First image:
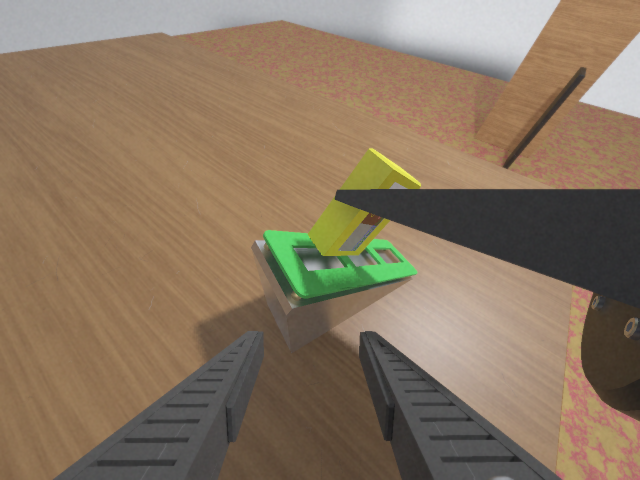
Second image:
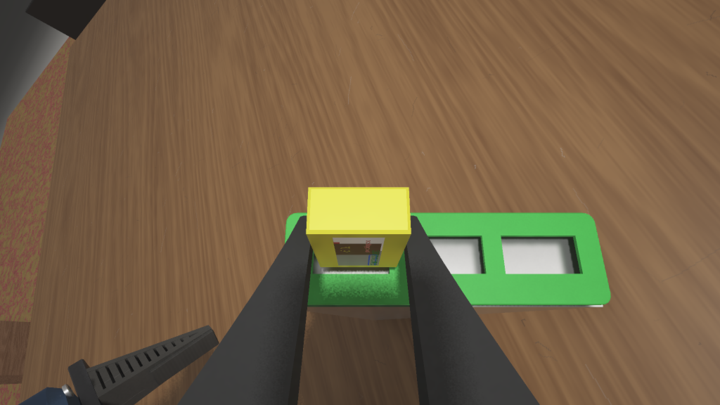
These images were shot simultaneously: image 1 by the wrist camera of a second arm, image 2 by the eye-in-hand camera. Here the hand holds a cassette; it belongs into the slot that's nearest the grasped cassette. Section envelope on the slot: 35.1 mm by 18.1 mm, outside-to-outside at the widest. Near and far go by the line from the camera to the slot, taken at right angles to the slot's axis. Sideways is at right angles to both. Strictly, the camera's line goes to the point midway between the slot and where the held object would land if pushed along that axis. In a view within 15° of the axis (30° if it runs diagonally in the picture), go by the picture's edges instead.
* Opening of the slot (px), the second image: (351, 254)
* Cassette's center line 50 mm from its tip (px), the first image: (394, 172)
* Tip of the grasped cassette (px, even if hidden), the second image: (358, 249)
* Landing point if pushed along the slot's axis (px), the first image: (325, 256)
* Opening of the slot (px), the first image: (321, 256)
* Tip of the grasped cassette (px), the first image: (333, 246)
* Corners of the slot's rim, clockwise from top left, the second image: (314, 235), (388, 235), (389, 273), (312, 273)
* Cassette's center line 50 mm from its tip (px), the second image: (358, 212)

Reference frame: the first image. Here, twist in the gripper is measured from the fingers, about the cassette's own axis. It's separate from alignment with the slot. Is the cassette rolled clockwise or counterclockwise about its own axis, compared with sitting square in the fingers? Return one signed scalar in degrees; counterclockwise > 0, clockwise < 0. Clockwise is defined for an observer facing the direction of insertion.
0
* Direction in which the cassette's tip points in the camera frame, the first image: [-0.54, 0.71, 0.46]
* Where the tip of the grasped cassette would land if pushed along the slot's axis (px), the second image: (358, 254)

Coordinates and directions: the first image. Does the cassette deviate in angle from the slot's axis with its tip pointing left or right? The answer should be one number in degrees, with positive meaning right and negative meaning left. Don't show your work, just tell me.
0
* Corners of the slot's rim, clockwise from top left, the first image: (291, 245), (332, 246), (348, 267), (308, 270)

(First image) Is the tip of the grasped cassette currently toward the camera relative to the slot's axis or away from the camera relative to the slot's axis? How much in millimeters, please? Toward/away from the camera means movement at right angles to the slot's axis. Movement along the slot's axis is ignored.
Away, 2.9 mm
